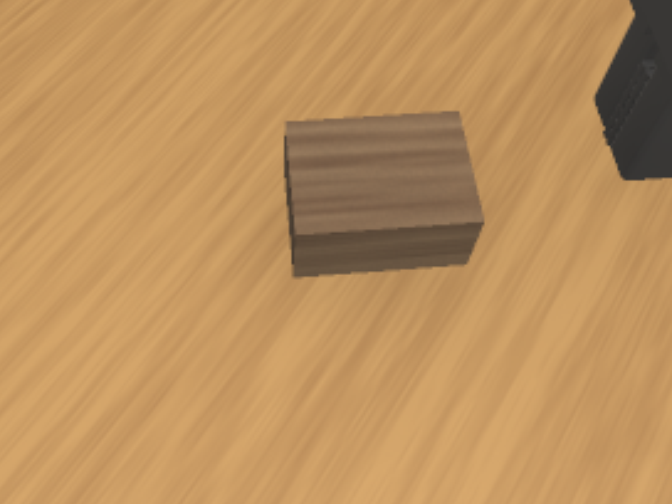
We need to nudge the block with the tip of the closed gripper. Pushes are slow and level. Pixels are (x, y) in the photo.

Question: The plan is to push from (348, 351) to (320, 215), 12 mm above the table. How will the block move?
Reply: It slides, and turns clockwise by about 25° (seen from above).
